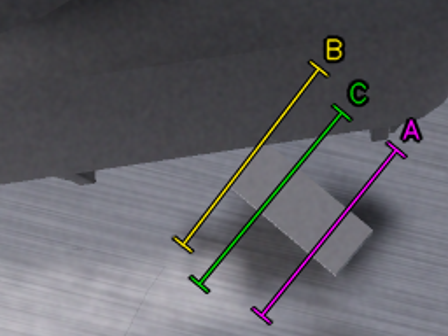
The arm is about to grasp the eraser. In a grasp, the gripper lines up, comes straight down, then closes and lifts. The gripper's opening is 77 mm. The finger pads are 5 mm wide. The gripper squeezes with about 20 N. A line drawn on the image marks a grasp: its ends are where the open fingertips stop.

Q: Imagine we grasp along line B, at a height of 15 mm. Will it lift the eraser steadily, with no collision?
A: No
